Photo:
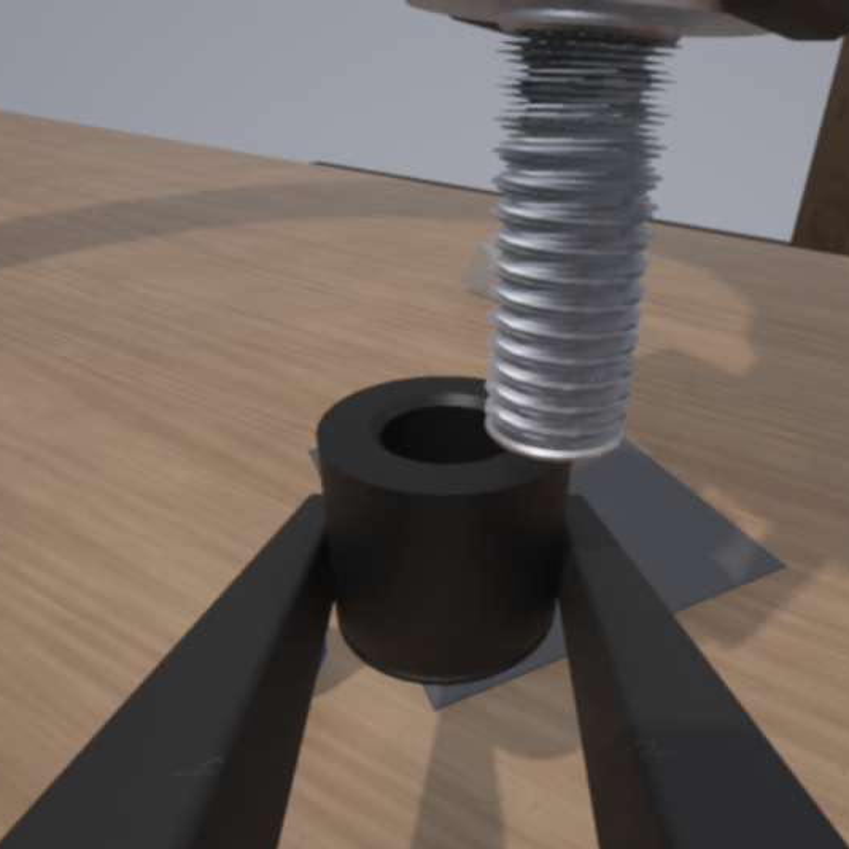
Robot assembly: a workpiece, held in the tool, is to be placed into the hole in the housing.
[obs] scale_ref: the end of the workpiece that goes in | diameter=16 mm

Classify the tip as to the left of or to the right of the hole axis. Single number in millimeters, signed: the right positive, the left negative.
13
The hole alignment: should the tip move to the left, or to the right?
left
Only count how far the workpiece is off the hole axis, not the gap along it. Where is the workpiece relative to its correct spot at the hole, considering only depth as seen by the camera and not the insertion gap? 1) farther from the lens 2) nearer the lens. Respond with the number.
2
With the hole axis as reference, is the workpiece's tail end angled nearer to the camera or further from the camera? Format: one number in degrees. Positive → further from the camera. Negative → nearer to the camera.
0
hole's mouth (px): (448,425)
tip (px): (554,429)
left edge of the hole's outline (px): (380,422)
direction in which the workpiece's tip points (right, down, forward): [-0.07, 0.86, 0.50]
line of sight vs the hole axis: 63 degrees
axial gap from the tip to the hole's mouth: 5 mm
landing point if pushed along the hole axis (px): (550,470)
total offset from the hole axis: 16 mm
